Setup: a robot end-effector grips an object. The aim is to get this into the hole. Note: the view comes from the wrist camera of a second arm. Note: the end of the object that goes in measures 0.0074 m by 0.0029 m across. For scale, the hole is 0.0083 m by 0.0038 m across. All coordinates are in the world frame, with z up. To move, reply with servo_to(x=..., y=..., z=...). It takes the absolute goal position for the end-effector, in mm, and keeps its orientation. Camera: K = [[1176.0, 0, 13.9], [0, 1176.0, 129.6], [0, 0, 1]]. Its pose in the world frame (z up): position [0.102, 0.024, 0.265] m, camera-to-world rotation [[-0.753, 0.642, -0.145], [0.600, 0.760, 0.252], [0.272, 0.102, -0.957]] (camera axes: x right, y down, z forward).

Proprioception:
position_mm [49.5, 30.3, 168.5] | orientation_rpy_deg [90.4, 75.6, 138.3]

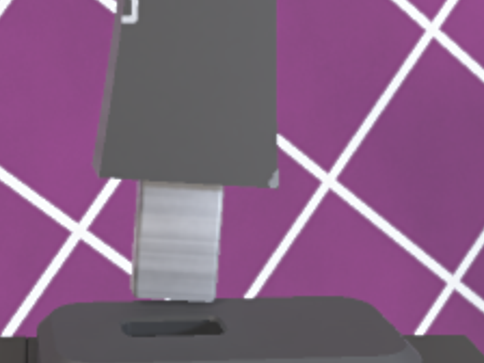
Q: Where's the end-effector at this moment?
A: [49.5, 30.3, 168.5]
